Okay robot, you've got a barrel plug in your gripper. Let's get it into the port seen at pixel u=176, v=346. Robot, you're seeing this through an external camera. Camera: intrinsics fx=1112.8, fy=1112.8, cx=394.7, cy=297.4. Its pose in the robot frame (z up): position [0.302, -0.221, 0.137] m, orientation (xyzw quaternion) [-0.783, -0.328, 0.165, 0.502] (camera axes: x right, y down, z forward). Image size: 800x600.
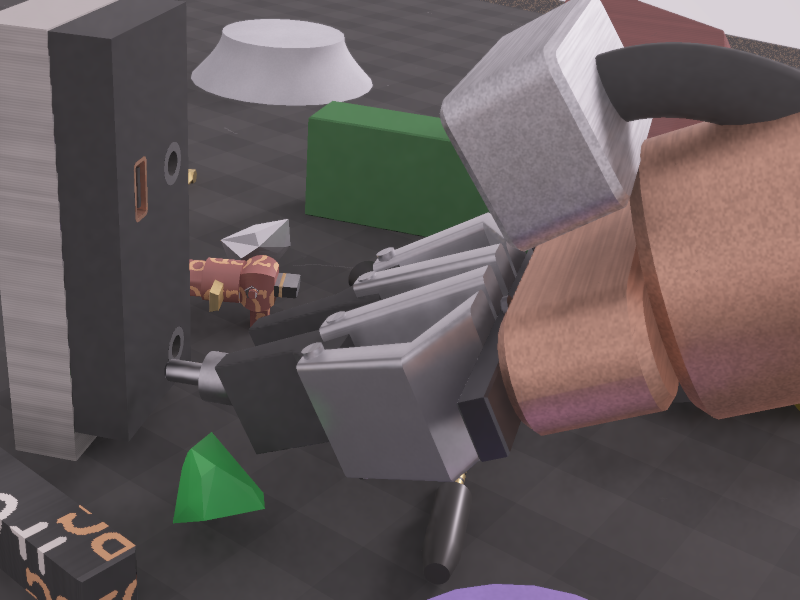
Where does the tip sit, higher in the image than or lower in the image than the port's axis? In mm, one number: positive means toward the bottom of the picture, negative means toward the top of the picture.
6.0
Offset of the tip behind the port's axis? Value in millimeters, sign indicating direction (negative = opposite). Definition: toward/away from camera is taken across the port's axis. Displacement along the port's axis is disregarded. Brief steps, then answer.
Tip at (167, 369), port at (176, 346)
Gap along the axis ≈ 5.5 mm
Pushed straight in, it lands at (146, 365)
Its miss has a component of 25.5 px toward the viewer
Scale that way ≈ 1.39 px/mm
Offset = 25.5 / 1.39 = 18.3 mm
So: -18.3
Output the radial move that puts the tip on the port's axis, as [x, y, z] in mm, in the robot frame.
[-9.7, 16.1, -4.5]
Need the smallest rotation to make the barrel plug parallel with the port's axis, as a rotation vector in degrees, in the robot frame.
[-2, 3, 4]
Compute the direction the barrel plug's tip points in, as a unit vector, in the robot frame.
[-0.89, -0.45, -0.06]
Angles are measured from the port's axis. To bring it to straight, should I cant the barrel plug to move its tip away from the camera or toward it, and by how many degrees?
Tip toward the camera, 5°
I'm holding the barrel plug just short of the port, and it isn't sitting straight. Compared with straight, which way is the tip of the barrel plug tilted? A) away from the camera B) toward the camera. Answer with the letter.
A
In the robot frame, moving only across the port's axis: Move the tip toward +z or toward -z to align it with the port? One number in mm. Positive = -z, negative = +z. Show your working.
Move toward the bottom of the picture ≈ -6.0 mm, along [0.27, -0.45, -0.85]
Move away from the viewer ≈ 18.4 mm, along [-0.44, 0.73, -0.52]
z: -6.0 × -0.85 + 18.4 × -0.52 = -4.5 mm
So: 4.5
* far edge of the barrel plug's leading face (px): (171, 369)
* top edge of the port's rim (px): (178, 335)
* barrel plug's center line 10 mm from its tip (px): (205, 375)
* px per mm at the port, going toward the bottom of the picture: 3.8
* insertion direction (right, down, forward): [-0.98, -0.15, 0.16]
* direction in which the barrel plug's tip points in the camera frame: [-0.96, -0.13, 0.24]
